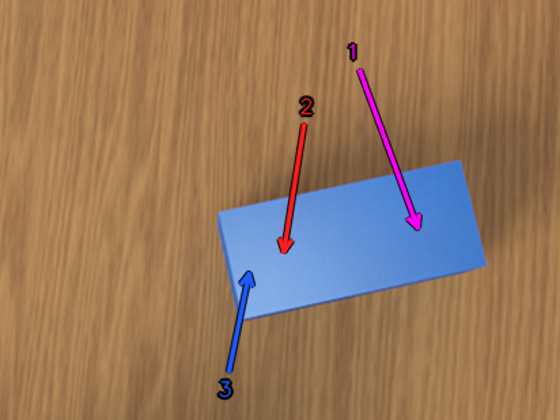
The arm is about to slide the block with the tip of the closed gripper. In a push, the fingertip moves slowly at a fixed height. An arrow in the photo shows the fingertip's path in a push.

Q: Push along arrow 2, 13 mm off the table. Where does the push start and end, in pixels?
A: From [304, 124] to [283, 251]

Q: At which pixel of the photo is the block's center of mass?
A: [345, 244]

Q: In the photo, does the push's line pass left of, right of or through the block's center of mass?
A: Left of it

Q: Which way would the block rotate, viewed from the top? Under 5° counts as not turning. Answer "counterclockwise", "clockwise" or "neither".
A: counterclockwise
